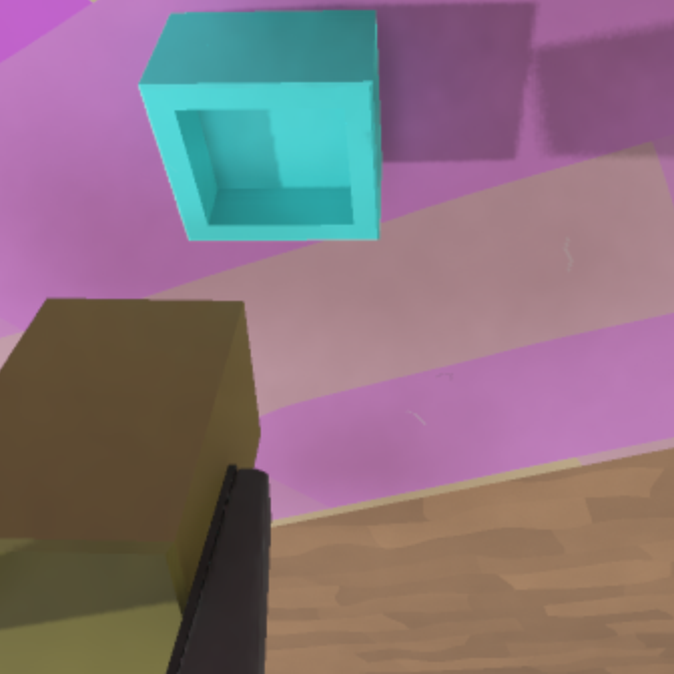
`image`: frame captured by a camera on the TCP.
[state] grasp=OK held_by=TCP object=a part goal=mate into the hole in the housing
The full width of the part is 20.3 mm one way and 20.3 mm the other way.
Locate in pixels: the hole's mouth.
(270, 171)

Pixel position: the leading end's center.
(162, 366)

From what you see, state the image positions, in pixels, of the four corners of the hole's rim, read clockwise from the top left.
(173, 109), (344, 108), (354, 224), (207, 225)

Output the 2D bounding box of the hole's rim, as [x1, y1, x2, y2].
[173, 108, 354, 225]

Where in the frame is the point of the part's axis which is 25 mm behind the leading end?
(72, 596)

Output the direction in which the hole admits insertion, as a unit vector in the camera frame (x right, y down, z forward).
[0.01, -0.69, 0.72]

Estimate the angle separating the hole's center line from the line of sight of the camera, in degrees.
43.9°

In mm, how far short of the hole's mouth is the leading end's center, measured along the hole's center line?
26.7 mm

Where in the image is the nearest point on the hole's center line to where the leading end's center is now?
(237, 342)

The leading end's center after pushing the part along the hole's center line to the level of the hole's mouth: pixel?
(209, 196)

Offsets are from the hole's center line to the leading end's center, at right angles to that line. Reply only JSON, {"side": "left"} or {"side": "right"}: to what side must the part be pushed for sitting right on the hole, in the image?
{"side": "right"}

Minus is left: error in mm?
-7.2 mm

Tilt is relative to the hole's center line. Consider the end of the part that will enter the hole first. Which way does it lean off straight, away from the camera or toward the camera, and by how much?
Away from the camera, 11.7°

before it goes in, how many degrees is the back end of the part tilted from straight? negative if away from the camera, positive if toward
+11.7°

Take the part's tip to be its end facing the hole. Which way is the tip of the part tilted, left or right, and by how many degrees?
Right, 4.0 degrees

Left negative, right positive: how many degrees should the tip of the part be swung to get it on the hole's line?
-4.0°

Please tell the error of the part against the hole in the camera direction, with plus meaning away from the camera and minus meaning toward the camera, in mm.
+7.2 mm

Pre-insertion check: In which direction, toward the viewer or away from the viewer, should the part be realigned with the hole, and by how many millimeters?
Toward the viewer, 7.2 mm

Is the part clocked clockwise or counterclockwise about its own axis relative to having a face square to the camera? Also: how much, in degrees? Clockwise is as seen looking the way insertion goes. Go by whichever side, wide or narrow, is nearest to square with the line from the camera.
Counterclockwise, 23.7°
